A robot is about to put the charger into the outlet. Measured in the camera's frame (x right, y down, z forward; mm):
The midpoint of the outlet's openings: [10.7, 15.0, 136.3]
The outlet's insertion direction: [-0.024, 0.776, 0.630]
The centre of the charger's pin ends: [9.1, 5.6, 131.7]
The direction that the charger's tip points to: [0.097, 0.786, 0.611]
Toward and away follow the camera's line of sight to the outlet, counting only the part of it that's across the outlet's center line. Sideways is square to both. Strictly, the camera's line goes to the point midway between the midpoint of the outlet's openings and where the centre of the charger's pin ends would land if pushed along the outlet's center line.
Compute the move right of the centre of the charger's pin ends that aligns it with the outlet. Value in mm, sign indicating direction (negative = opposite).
2.1
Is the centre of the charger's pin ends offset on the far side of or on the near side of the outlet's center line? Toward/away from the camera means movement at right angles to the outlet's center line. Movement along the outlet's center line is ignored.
far side
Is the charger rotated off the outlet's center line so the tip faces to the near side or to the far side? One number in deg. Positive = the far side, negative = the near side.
0
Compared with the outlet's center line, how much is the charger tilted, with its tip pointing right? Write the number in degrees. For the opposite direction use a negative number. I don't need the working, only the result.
7
